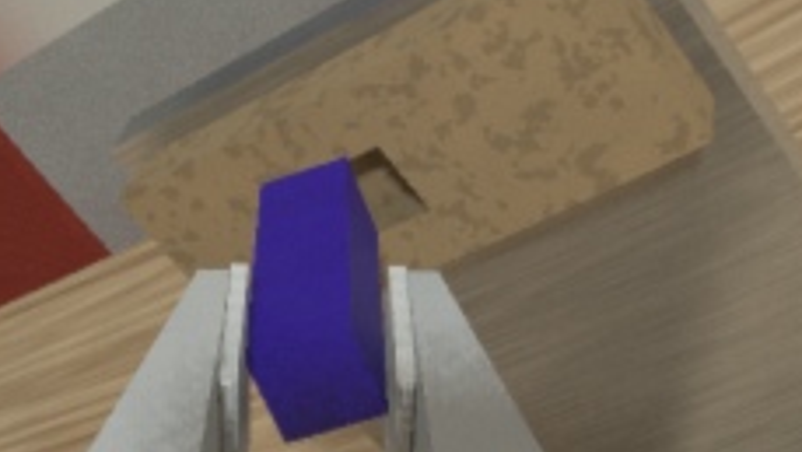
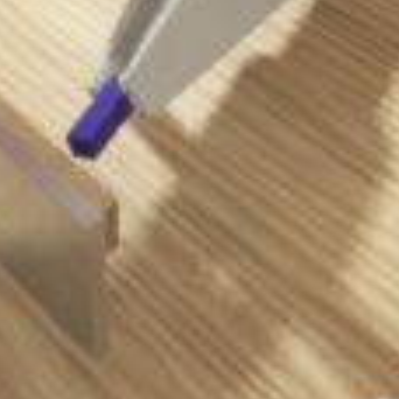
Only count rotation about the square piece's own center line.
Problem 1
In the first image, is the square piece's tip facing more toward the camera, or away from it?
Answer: Away

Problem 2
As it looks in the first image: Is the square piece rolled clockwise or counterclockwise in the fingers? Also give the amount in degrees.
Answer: Counterclockwise, 21.2°

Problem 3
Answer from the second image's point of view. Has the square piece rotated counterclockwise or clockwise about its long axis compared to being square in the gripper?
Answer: Clockwise

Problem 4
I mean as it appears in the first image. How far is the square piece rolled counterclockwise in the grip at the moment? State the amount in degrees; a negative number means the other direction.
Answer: 21.2
